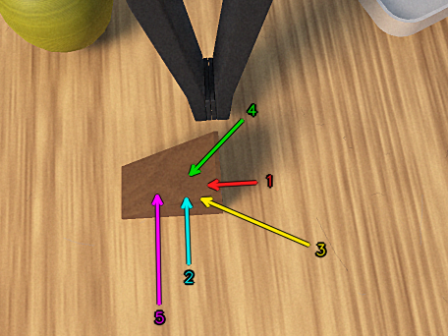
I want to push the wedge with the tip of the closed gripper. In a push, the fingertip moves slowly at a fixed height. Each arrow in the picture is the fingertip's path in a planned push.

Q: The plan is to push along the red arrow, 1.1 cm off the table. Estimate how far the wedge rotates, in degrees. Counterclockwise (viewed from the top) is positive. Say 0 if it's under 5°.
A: 0
